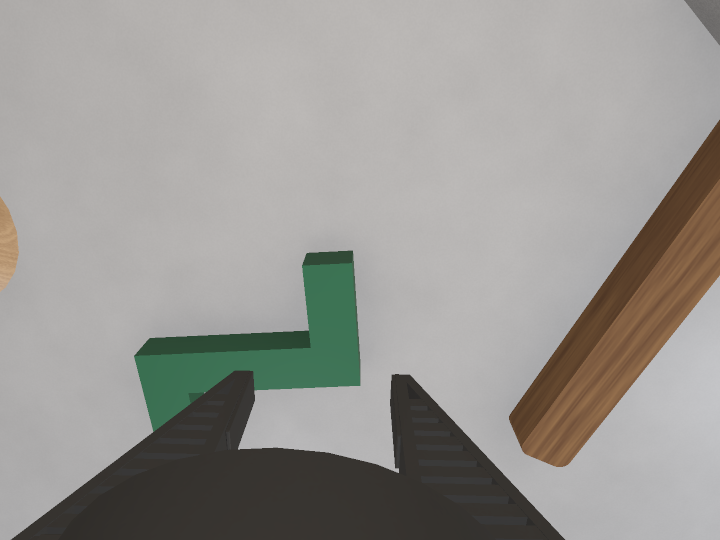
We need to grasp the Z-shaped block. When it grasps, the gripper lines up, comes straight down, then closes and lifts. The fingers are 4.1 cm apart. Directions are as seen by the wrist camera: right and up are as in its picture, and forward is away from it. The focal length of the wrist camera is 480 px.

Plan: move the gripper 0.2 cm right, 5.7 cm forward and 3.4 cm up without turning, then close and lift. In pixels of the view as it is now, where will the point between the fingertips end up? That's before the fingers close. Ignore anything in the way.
[337, 273]

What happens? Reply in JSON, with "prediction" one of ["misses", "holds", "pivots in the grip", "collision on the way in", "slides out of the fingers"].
{"prediction": "holds"}

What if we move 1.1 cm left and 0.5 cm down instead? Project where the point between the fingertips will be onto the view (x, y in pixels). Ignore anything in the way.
[287, 404]

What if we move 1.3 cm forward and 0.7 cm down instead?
[325, 397]

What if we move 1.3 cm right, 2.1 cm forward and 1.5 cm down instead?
[366, 415]

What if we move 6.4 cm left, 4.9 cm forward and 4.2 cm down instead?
[173, 462]

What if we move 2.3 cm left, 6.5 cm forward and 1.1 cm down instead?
[280, 375]

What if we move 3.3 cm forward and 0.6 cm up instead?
[329, 348]

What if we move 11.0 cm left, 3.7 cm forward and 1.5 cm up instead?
[37, 324]

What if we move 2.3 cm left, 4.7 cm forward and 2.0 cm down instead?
[273, 409]
